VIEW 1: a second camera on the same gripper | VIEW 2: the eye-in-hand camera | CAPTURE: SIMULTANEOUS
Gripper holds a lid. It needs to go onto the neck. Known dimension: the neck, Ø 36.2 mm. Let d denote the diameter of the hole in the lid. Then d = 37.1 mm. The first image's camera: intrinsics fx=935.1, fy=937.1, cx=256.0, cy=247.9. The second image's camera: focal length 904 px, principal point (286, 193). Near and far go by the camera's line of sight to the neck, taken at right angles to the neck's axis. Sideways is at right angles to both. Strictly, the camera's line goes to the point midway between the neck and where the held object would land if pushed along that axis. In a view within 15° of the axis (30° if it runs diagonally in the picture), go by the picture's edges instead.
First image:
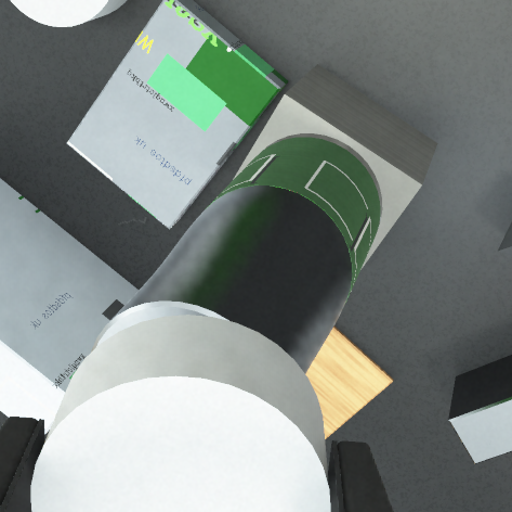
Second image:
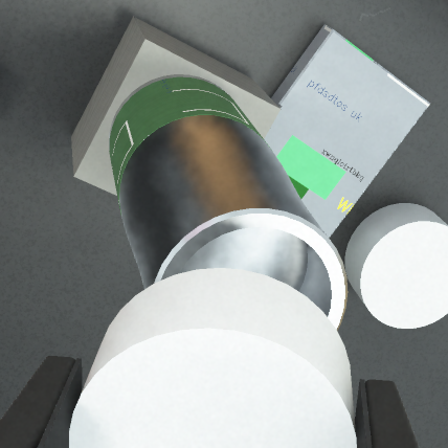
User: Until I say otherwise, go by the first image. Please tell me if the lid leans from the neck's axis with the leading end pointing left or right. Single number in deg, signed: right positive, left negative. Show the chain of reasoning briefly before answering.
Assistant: Leading end at (192, 433)
10 mm back along its center line: (186, 471)
If it were straight, that would be at (169, 471)
The difference has a component of 14.4 px right
At about 6.87 px/mm, that's 14.4 / 6.87 = 2.1 mm
Its rear end leans asin(2.1 / 10) = 12° that way, so its leading end points left
Final answer: -12
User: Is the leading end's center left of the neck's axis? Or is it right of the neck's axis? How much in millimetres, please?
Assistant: Right, 4.9 mm
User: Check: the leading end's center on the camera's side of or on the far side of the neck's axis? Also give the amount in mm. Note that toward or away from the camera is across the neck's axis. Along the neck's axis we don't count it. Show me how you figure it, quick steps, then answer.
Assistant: The first image: leading end at (192, 433), neck at (180, 396)
The second image: leading end at (223, 381), neck at (252, 304)
Let g be the gap along the axis, d the offset away from the first image's camera, and s the offset to the right in the first image
s ≈ 4.9 mm
In the first image it looks 3.8 mm out along the axis: 0.61 g + 0.8 d - 0.02 s = 3.8
In the second image it looks 9.4 mm out along the axis: 0.48 g - 0.56 d - 0.67 s = 9.4
Solving: g = 17.0 mm, d = -8.1 mm
Final answer: Camera's side, 8.1 mm
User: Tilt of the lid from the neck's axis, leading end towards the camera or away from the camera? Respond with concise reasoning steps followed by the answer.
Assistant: Leading end at (192, 433)
10 mm back along its center line: (186, 471)
If it were straight, that would be at (169, 471)
The difference has a component of 7.7 px towards the camera
At about 5.33 px/mm, that's 7.7 / 5.33 = 1.4 mm
Its rear end leans asin(1.4 / 10) = 8° that way, so its leading end points away from the camera
Final answer: Away
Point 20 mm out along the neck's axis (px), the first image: (136, 461)
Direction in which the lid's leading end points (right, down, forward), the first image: [0.02, -0.36, 0.93]
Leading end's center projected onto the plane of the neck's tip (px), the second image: (207, 332)
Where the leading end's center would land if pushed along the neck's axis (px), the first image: (224, 380)
